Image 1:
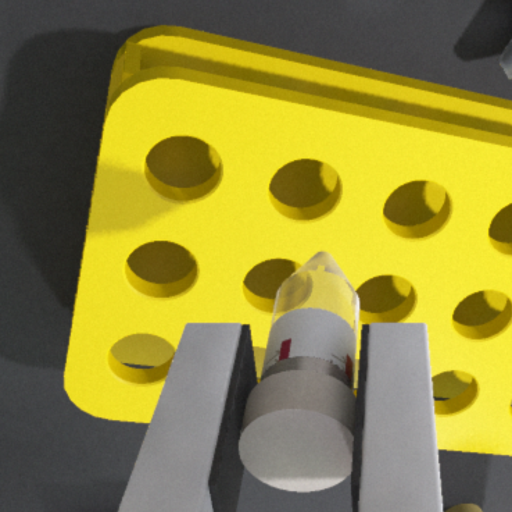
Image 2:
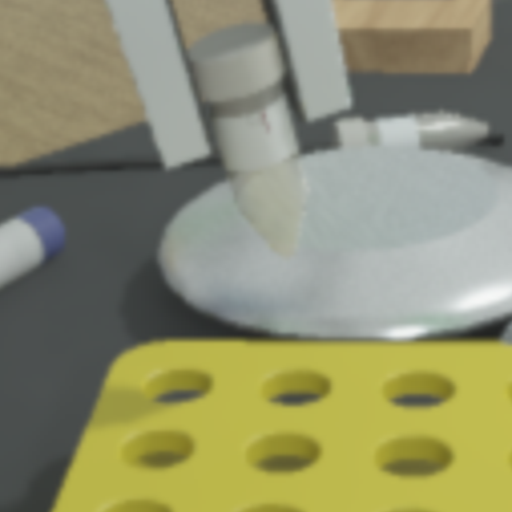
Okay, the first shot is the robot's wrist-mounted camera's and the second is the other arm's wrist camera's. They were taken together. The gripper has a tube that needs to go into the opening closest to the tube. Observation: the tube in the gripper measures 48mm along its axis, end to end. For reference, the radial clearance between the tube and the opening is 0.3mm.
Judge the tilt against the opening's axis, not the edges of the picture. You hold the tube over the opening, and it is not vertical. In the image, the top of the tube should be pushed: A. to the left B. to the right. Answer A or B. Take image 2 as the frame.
B
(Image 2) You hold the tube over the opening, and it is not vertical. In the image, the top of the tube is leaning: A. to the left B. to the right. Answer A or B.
A
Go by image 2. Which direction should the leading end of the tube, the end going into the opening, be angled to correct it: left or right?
left
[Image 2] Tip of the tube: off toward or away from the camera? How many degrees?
Away, 3°
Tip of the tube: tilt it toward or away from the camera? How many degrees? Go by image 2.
Toward, 3°
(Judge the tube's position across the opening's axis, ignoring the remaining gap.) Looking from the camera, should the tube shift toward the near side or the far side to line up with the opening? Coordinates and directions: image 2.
Near side
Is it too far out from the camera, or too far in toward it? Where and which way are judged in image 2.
Too far out from the camera, 3.4 mm.
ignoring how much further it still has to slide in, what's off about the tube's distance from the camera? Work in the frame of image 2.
it's too far
